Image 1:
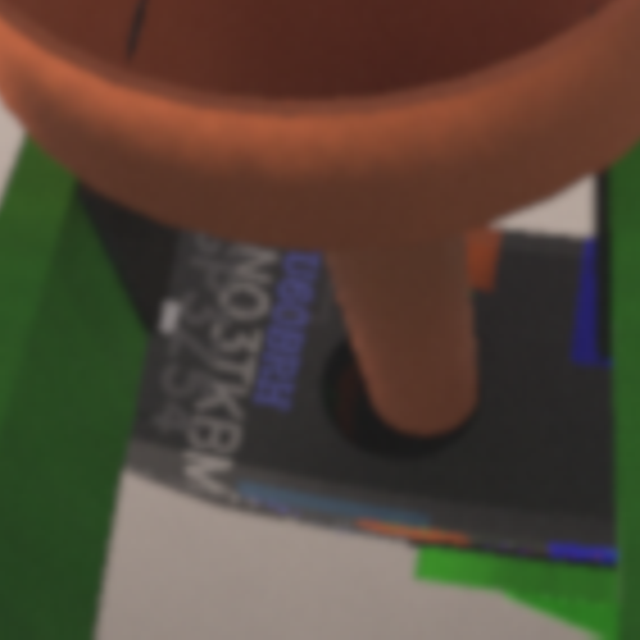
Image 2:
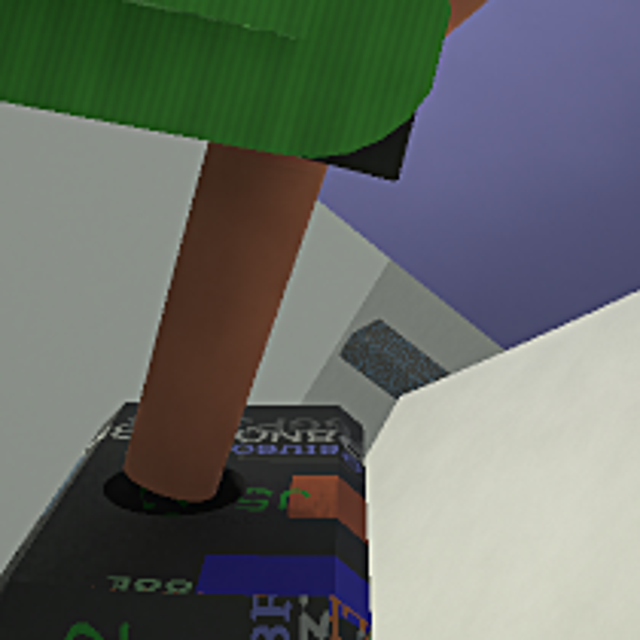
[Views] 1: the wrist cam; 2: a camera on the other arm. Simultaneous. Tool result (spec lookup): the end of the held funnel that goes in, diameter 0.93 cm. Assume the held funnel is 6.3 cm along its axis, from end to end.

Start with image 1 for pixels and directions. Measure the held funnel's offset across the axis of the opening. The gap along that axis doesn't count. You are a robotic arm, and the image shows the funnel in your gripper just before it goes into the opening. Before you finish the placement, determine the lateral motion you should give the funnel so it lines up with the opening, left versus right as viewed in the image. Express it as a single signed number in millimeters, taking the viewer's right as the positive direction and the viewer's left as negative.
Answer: -1.9 mm

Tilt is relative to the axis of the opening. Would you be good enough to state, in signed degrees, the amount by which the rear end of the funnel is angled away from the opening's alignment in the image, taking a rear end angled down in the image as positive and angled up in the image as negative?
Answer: -18°

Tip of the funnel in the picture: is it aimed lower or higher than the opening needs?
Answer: lower

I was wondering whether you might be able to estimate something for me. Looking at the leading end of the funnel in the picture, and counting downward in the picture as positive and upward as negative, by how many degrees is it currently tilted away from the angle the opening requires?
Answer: +18°
